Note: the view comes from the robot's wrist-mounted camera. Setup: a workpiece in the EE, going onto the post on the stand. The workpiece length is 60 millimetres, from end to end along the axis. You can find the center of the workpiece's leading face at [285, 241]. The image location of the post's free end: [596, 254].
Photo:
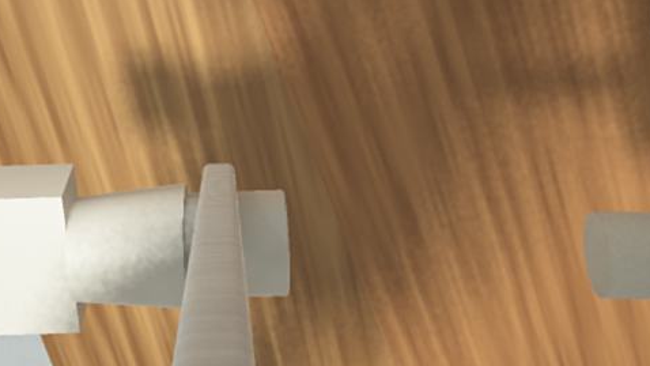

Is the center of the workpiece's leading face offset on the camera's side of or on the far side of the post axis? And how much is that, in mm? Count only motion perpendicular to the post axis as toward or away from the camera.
far side, 7 mm
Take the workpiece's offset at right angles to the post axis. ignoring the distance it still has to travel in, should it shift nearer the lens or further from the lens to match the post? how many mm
nearer the lens, 7 mm
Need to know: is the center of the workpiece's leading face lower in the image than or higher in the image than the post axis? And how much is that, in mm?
higher, 1 mm
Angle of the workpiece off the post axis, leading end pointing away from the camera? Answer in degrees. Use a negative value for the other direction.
9
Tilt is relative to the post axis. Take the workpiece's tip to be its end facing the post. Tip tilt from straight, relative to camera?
9° away from the camera.
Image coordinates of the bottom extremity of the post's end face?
[601, 298]
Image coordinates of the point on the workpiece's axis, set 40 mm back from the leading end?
[60, 248]
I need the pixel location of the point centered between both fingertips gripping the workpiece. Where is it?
[221, 225]
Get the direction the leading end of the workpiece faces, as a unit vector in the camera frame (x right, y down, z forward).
[1.00, -0.03, -0.01]
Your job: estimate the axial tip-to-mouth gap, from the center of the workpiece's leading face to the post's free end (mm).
49 mm
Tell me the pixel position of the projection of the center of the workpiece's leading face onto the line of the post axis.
[281, 249]
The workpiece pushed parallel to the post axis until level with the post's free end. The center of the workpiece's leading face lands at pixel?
[582, 245]
